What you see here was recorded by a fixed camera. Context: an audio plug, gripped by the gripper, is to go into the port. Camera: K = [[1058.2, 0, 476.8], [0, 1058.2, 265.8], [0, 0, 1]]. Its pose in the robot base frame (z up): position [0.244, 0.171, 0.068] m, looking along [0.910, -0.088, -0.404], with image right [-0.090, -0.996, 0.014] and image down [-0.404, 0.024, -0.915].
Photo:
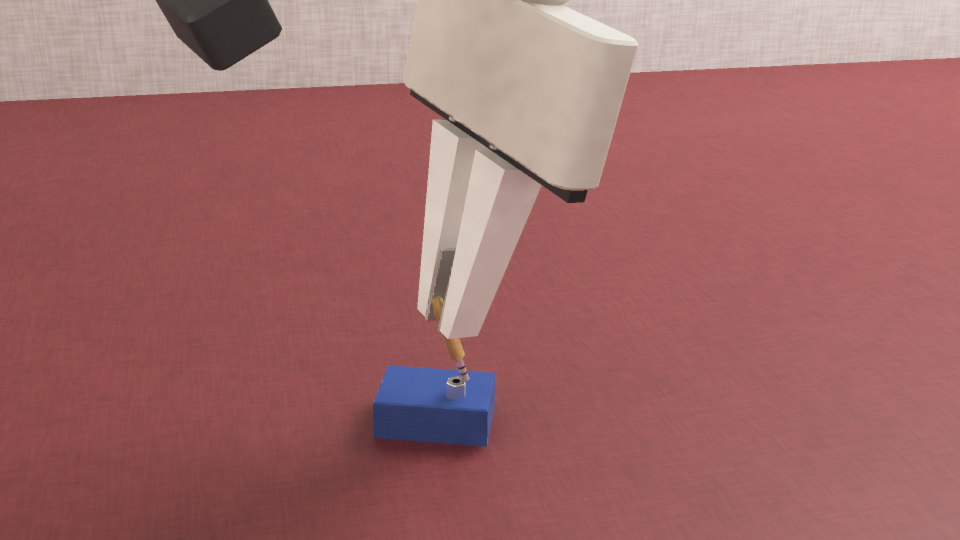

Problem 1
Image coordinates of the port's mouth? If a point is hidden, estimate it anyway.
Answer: (456, 381)
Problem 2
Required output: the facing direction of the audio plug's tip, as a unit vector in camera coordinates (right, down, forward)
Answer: [0.30, 0.87, 0.38]
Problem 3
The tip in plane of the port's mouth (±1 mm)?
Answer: yes
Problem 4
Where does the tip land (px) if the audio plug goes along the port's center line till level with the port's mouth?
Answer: (466, 381)
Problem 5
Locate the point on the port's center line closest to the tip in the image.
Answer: (456, 380)
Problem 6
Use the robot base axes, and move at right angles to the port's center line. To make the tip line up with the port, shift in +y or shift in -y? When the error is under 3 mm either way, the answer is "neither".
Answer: +y
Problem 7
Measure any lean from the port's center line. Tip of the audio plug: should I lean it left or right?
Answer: Left.
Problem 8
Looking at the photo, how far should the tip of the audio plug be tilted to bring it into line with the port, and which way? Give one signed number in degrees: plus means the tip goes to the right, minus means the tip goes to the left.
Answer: -18.3°
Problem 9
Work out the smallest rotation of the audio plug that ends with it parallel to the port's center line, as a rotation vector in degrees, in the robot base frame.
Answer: [18, -2, 0]
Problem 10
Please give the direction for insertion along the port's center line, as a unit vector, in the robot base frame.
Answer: [0.00, 0.00, -1.00]
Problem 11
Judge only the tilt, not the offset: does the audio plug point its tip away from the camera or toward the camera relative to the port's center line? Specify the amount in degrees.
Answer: toward, 0.4°
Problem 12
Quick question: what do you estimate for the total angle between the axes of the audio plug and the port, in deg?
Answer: 18.3°
